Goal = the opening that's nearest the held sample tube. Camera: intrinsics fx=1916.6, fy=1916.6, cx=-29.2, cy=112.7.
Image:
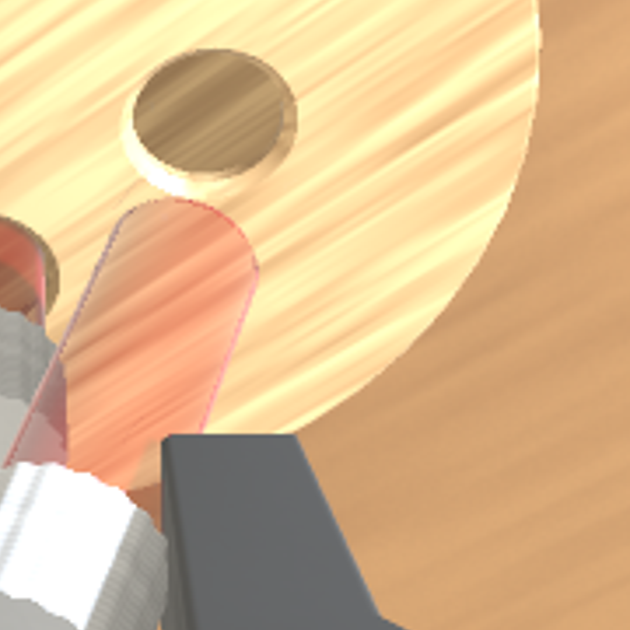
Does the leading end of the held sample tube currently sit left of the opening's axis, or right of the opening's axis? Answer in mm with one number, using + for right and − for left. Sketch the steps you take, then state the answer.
Leading end at (186, 253), opening at (209, 125)
Gap along the axis ≈ 12.1 mm
Pushed straight in, it lands at (174, 163)
Its miss has a component of 39.8 px left
Scale that way ≈ 12.92 px/mm
Offset = 39.8 / 12.92 = 3.1 mm
=> -3.1
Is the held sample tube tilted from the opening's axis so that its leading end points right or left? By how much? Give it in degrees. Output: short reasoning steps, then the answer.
Leading end at (186, 253)
30 mm back along its center line: (60, 554)
If it were straight, that would be at (225, 547)
The difference has a component of 166.1 px left
At about 16.55 px/mm, that's 166.1 / 16.55 = 10.0 mm
Its back end leans asin(10.0 / 30) = 19° that way, so its leading end points right
=> right, 19 deg
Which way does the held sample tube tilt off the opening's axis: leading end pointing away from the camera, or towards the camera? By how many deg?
towards, 1 deg
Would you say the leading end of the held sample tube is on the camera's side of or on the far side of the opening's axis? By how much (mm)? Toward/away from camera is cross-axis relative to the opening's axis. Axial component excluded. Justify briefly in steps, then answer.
Leading end at (186, 253), opening at (209, 125)
Gap along the axis ≈ 12.1 mm
Pushed straight in, it lands at (174, 163)
Its miss has a component of 32.4 px away from the camera
Scale that way ≈ 10.79 px/mm
Offset = 32.4 / 10.79 = 3.0 mm
=> far side, 3.0 mm
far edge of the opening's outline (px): (218, 187)
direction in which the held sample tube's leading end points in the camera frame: [0.34, -0.56, 0.75]
